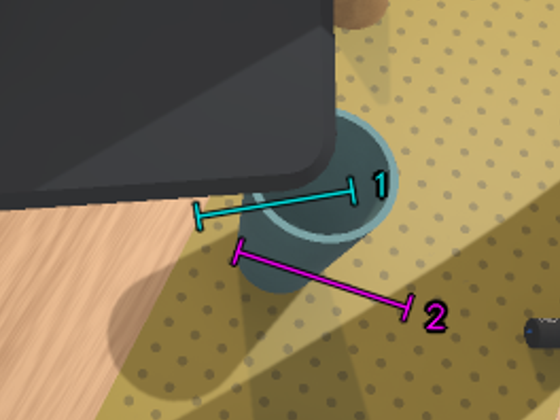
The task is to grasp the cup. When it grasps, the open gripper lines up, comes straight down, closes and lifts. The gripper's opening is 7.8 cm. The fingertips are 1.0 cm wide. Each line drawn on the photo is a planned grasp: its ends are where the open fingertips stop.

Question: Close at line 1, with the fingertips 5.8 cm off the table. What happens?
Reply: A finger hits the cup on the way in.
